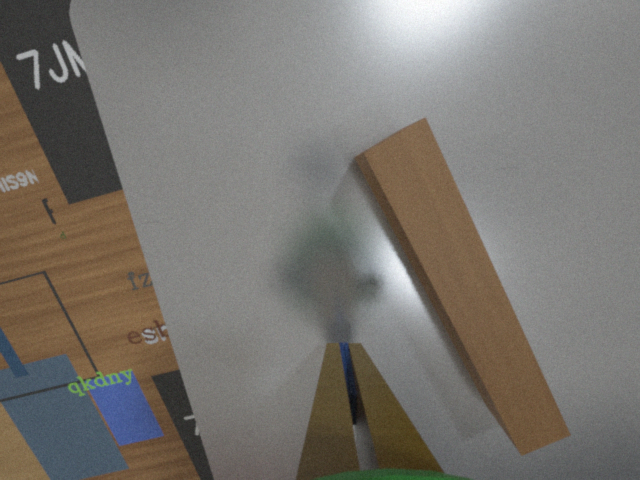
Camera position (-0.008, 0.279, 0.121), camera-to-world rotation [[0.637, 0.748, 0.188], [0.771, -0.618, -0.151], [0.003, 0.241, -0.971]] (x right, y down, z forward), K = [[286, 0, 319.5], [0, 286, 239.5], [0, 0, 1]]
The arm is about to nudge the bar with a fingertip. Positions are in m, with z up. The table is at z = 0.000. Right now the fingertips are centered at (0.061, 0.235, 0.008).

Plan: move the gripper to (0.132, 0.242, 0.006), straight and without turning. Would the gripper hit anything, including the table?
No.

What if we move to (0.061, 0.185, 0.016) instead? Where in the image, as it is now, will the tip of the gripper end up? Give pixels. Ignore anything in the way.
(257, 426)

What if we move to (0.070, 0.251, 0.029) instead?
(393, 379)
